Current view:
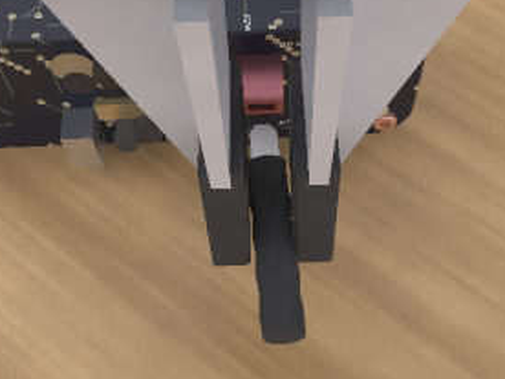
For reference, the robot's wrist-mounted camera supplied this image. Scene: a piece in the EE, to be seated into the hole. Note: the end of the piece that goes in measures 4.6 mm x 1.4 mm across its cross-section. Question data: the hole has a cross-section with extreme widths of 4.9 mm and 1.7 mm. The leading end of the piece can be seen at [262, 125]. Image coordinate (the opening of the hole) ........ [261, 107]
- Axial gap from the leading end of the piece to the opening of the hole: 2.7 mm
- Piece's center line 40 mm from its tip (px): [283, 332]
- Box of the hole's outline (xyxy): [247, 103, 275, 110]
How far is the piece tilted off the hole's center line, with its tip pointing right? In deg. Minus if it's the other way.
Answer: -3
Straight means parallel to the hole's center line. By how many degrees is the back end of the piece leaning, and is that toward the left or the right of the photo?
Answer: 3°, toward the right.
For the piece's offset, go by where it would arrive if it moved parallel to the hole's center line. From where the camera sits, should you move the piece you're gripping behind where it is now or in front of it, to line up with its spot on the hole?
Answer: In front
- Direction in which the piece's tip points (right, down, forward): [-0.09, -0.85, 0.53]
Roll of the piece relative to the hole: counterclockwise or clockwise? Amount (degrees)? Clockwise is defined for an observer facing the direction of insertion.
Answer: 0 deg
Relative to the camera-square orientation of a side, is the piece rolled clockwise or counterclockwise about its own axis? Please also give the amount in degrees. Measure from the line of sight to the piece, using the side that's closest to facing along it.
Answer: Clockwise, 2 deg
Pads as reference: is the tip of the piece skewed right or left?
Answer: Left
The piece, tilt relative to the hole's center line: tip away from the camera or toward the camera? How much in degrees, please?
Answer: Away, 7 deg
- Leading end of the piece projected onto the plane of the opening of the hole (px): [261, 113]
